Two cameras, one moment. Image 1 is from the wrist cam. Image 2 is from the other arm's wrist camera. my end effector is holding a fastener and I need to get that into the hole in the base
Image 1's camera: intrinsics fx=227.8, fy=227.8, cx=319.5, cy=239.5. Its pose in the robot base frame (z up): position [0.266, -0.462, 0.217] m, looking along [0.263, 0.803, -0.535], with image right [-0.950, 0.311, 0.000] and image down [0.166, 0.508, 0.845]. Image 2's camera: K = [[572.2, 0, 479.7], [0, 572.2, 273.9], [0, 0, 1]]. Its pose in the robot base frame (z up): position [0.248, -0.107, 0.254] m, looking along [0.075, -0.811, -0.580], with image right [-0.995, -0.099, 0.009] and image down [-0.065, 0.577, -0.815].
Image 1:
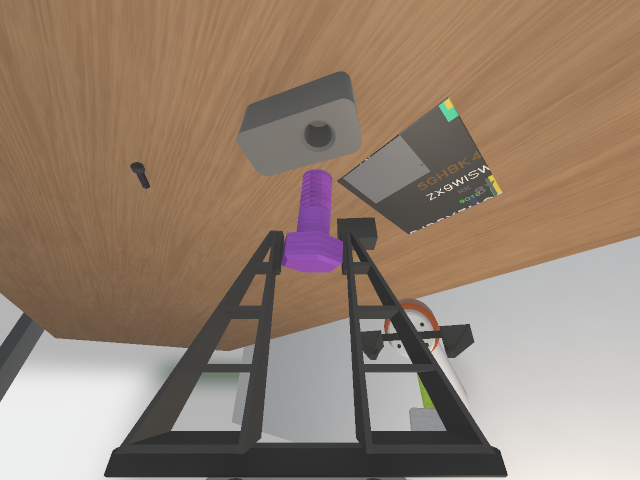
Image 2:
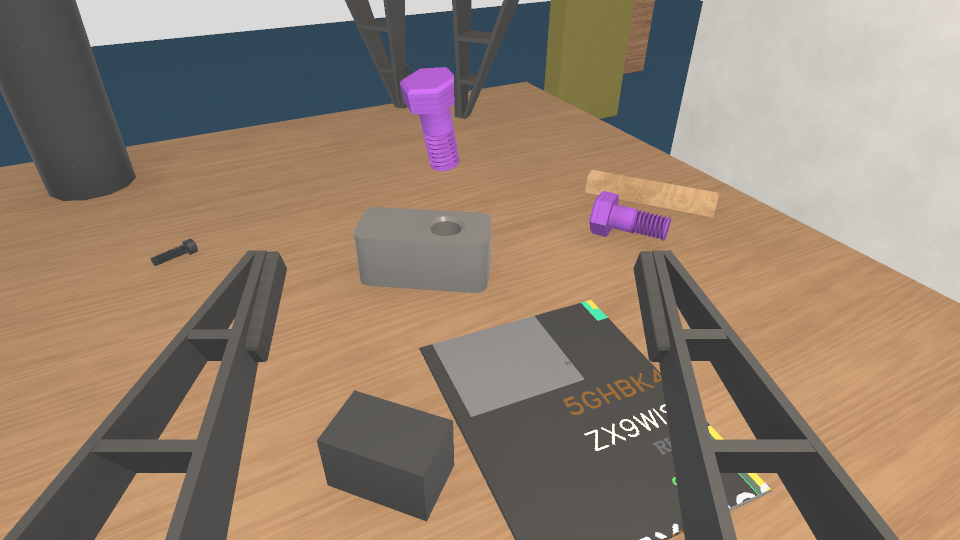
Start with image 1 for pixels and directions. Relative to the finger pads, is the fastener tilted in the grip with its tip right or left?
Right

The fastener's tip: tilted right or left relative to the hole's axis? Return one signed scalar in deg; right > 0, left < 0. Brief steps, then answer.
Tip at x=317, y=178
30 mm back along its center line: x=313, y=231
If it were straight, that would be at x=317, y=225
The difference has a component of 4.3 px left
At about 2.17 px/mm, that's 4.3 / 2.17 = 2.0 mm
Its rear end leans asin(2.0 / 30) = 4° that way, so its tip points right
Answer: 4

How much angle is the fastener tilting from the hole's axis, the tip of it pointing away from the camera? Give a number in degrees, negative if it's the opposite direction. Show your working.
If it were straight, the fastener would be seen about 43° from end-on
It's seen about 54° from end-on
Its rear end leans 54 - 43 = 11° farther from the camera, so its tip points closer to the camera
Answer: -11

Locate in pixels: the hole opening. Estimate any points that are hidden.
x=318, y=137

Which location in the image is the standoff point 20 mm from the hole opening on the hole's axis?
x=318, y=158

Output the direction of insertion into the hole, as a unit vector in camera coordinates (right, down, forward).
[0.00, -0.84, 0.53]

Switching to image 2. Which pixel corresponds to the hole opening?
x=445, y=225

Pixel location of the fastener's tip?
x=445, y=163

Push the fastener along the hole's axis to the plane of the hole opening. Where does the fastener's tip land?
x=446, y=224

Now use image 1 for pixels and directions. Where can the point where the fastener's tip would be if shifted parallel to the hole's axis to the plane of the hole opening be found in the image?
x=318, y=135

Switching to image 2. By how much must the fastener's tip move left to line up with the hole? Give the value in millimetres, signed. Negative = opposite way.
0.6
